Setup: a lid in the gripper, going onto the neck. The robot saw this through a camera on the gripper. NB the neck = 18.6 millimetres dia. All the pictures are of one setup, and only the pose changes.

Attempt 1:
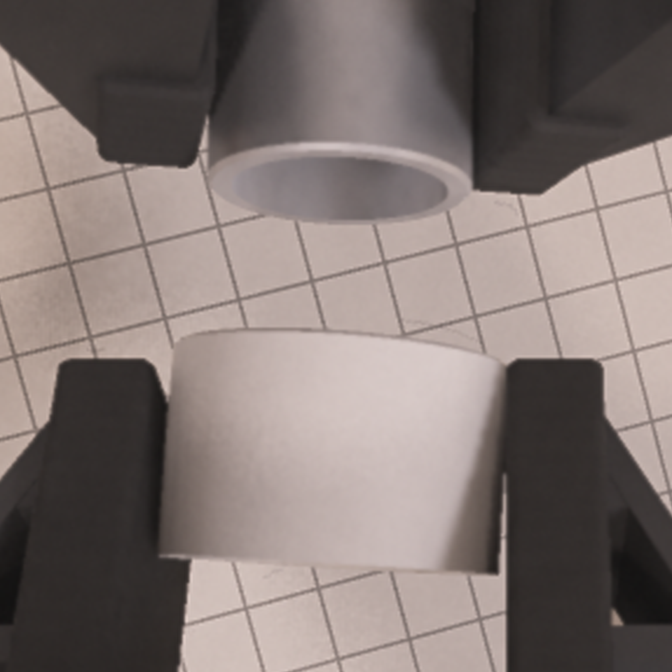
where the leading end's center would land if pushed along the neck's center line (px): (346, 193)

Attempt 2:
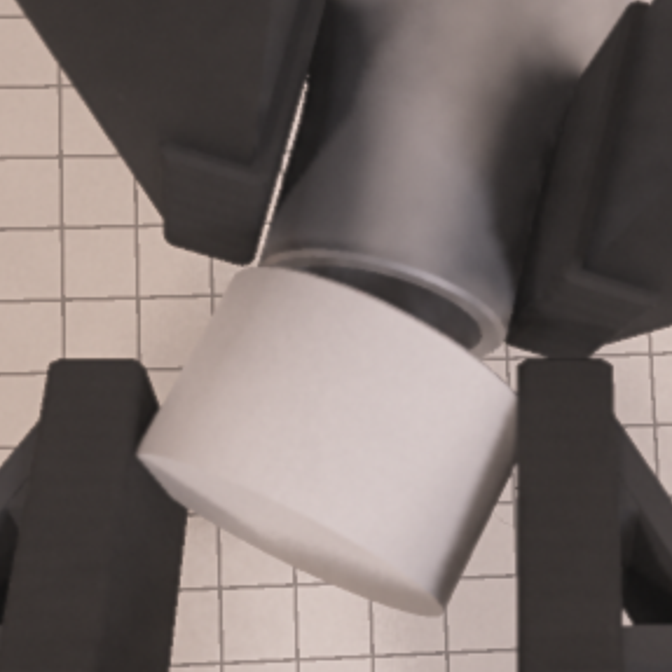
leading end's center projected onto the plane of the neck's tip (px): (395, 308)

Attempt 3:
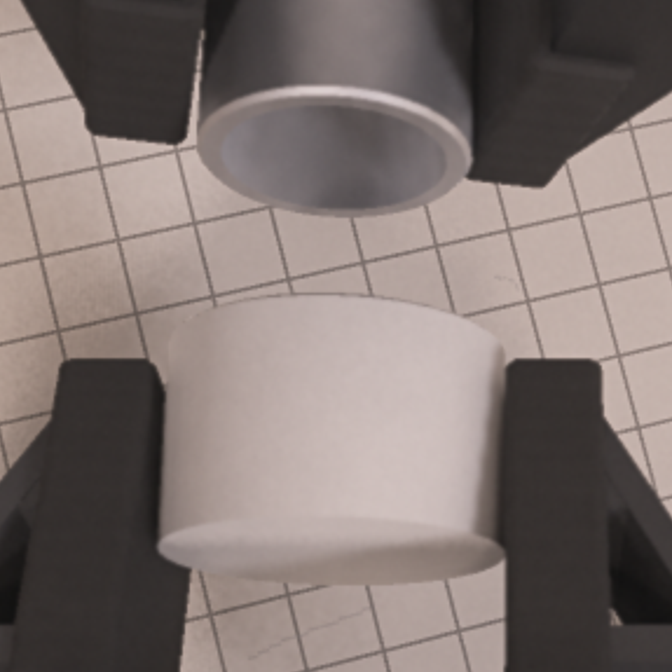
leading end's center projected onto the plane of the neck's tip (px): (343, 209)

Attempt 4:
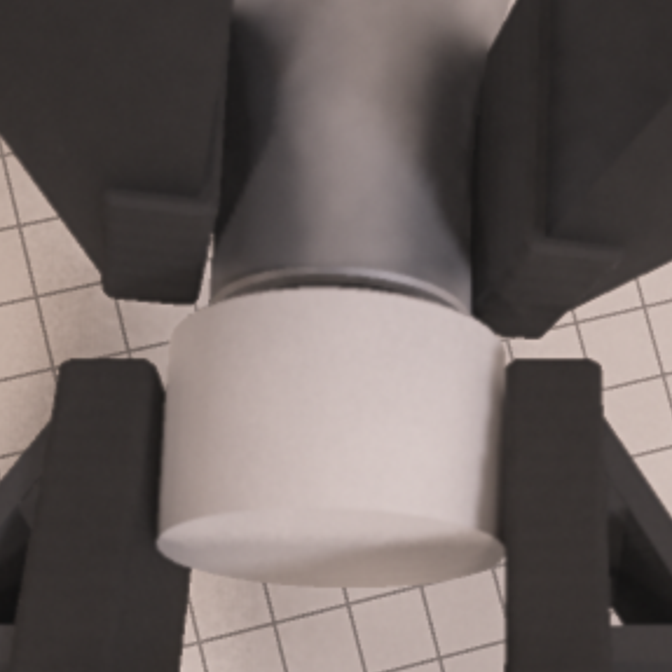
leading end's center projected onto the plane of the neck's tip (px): (340, 324)

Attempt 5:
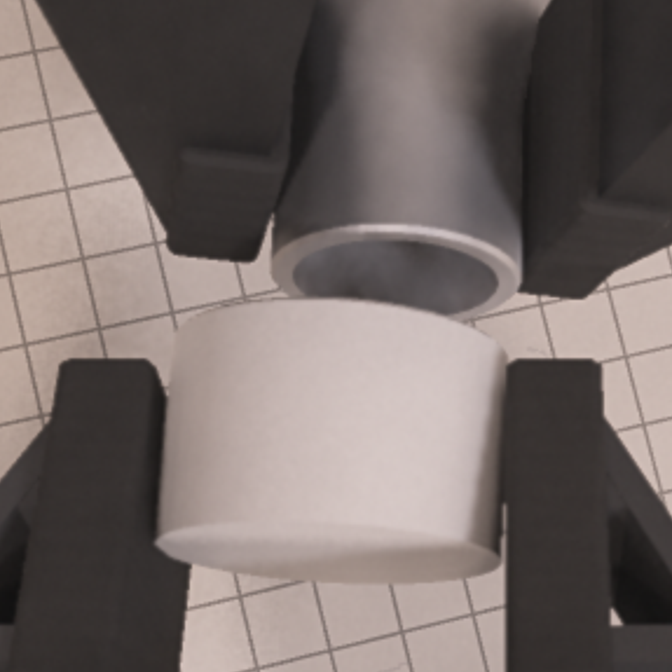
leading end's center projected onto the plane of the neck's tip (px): (346, 262)

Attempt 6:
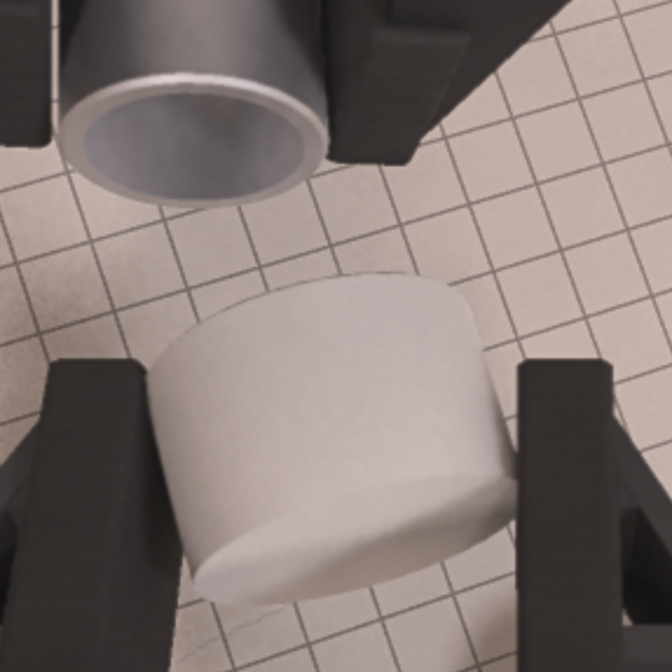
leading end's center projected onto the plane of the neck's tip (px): (300, 177)

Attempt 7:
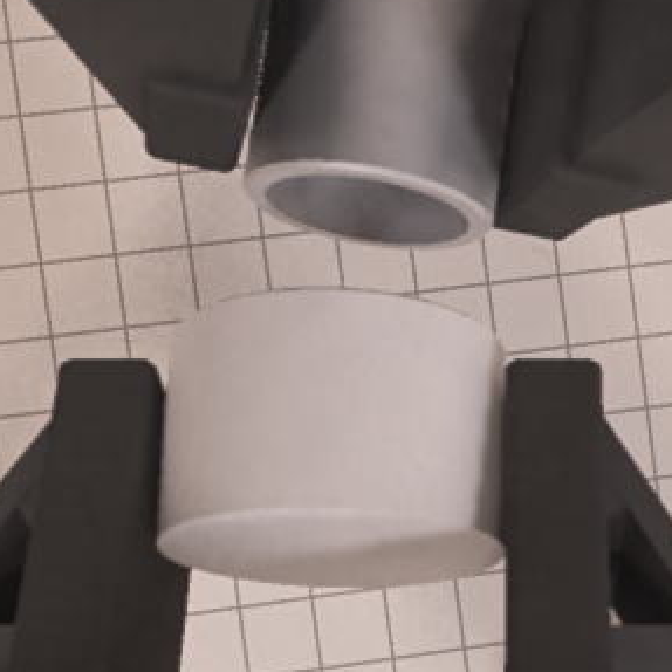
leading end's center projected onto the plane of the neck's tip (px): (362, 197)

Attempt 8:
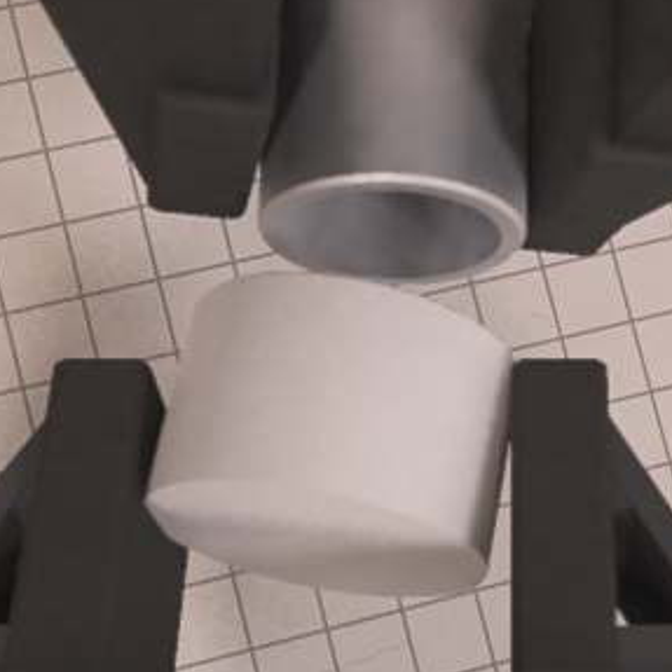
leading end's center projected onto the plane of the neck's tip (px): (359, 261)
